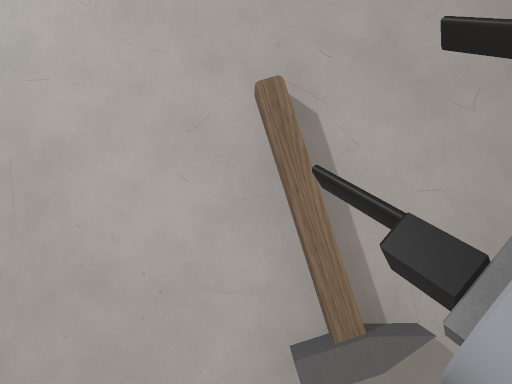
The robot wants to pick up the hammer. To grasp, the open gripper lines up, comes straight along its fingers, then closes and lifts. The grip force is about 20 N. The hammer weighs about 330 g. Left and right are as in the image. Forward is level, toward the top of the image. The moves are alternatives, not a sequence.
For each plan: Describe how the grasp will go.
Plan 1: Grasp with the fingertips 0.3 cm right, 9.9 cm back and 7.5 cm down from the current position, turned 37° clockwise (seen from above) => It's held firmly, and lifts cleanly.
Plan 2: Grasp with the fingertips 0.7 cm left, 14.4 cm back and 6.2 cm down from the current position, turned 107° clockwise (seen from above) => It slips out of the fingers as they lift.
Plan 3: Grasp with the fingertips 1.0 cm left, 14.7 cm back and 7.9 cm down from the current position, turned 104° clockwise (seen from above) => It's held firmly, and lifts cleanly.
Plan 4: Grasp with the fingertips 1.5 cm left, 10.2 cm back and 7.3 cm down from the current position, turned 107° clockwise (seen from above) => A finger hits the hammer on the way in.
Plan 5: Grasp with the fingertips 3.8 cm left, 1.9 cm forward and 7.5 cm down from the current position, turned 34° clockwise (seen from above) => It swings in the fingers, since they grip too far from its center of mass.
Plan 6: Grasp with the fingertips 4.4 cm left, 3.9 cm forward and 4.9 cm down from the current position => The fingers miss it, and close on air.
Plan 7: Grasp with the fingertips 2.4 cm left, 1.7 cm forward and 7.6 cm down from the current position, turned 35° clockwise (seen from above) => It swings in the fingers, since they grip too far from its center of mass.
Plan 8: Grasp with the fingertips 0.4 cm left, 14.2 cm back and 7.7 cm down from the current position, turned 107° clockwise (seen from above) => It's held firmly, and lifts cleanly.
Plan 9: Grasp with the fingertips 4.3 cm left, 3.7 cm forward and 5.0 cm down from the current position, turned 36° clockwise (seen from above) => The fingers miss it, and close on air.
